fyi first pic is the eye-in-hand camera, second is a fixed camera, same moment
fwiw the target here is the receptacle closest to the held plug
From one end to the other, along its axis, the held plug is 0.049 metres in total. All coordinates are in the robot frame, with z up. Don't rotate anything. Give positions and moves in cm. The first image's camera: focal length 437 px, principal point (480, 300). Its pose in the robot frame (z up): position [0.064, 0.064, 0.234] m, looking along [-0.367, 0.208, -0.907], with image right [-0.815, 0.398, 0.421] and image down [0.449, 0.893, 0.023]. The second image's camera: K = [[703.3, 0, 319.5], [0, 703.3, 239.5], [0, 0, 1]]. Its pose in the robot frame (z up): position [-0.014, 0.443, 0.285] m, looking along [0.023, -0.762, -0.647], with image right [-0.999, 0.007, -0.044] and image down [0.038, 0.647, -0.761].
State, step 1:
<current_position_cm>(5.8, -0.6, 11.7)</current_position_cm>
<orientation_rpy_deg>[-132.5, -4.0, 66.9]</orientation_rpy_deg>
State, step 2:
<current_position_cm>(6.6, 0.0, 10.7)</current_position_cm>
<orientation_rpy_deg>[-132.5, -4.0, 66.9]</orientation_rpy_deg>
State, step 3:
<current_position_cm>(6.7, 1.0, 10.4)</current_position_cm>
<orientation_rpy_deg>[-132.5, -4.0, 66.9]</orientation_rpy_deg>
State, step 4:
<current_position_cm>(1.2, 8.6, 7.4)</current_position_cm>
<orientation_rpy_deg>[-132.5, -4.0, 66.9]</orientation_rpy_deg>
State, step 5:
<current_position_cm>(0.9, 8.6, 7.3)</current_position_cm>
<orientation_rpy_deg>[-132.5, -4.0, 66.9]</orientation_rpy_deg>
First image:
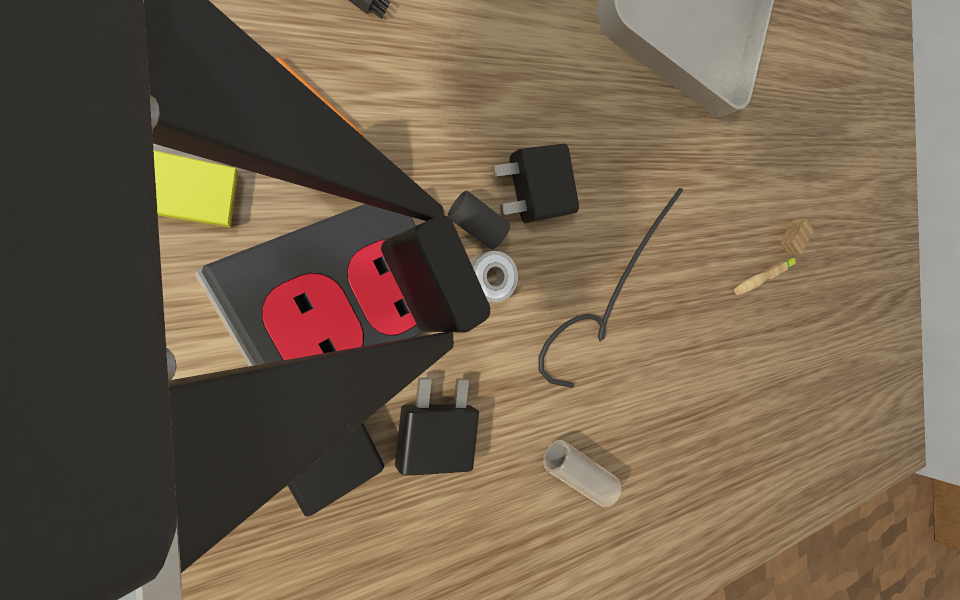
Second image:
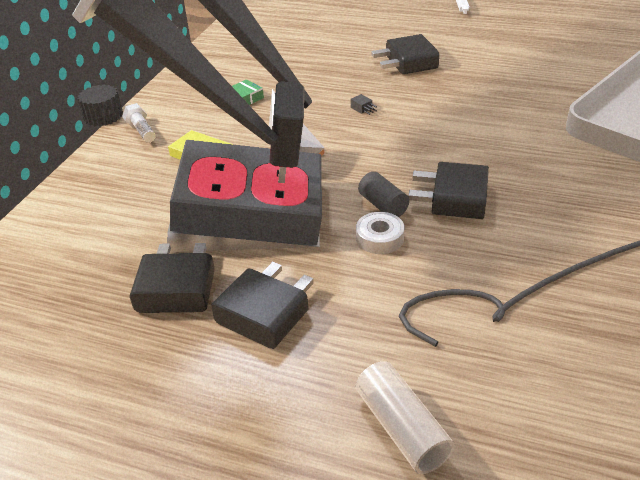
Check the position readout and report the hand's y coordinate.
8.6
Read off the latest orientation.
[-132.5, -4.0, 66.9]
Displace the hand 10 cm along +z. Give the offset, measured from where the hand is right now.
(0.0, 0.0, 10.0)
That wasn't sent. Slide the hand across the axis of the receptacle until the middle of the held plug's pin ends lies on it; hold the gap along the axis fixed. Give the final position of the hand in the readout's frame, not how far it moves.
(0.9, 8.6, 7.3)
